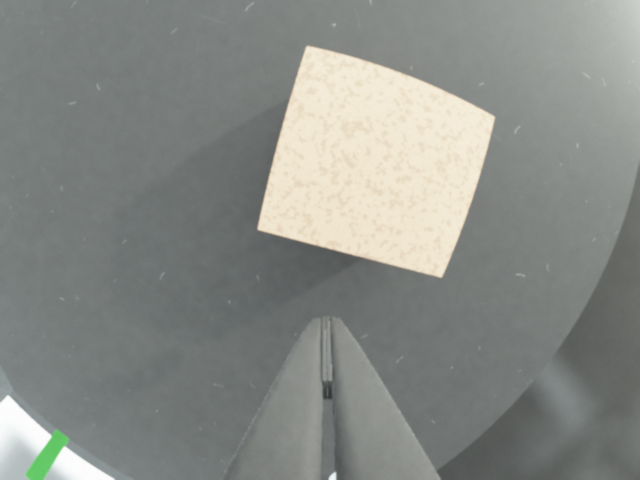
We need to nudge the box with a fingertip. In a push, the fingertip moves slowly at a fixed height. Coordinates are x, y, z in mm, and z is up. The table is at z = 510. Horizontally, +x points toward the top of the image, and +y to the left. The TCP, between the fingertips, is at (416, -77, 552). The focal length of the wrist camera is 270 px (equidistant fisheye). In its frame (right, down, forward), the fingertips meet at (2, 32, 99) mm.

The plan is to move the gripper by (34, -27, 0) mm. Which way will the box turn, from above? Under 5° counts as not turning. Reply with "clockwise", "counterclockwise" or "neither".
counterclockwise
